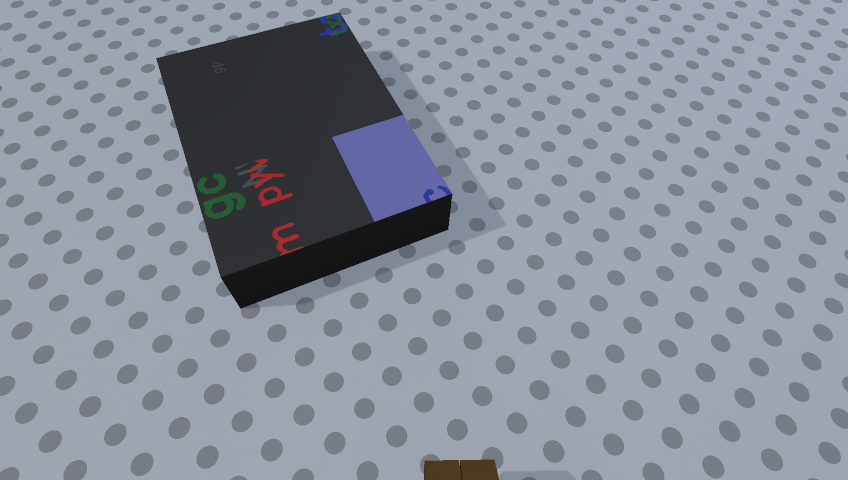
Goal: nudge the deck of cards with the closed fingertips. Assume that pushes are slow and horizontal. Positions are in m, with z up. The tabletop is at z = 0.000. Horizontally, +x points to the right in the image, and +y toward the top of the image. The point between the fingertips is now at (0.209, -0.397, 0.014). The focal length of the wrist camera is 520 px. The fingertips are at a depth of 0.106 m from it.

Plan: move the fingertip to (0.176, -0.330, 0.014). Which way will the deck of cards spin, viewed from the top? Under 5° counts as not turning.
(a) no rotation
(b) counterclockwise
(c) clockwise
a

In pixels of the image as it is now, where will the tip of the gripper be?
(327, 212)
